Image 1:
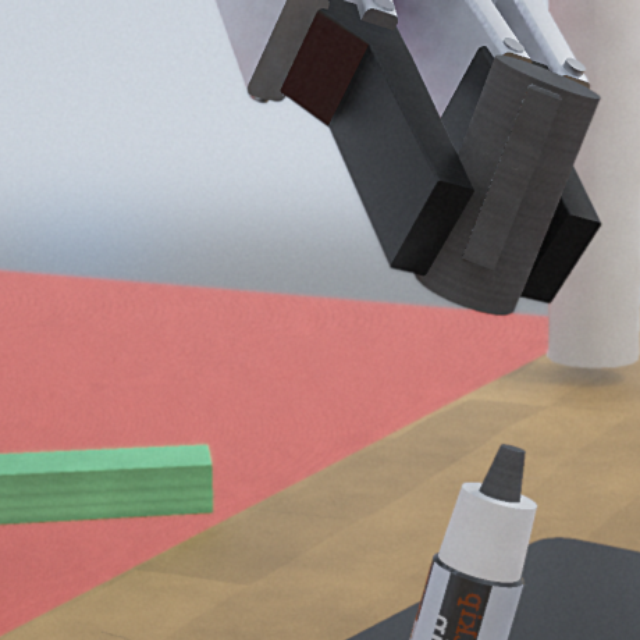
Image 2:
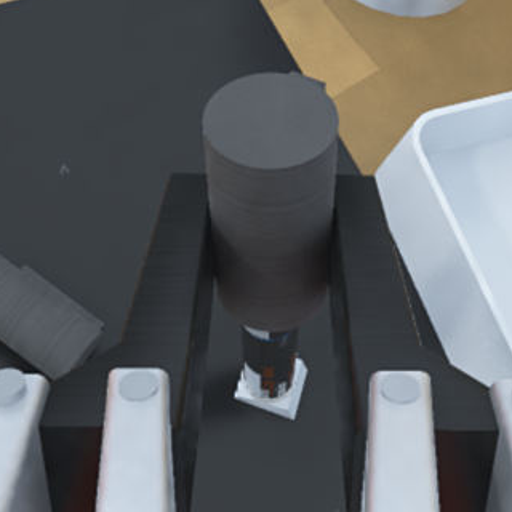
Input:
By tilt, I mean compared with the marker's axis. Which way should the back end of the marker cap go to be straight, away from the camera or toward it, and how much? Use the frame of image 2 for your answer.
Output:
Toward the camera, 10.8 degrees.
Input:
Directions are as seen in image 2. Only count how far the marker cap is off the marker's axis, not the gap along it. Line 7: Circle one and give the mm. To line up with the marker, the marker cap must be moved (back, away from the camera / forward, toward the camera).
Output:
Back, away from the camera, 29 mm
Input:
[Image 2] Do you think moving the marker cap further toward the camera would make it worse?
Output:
Yes
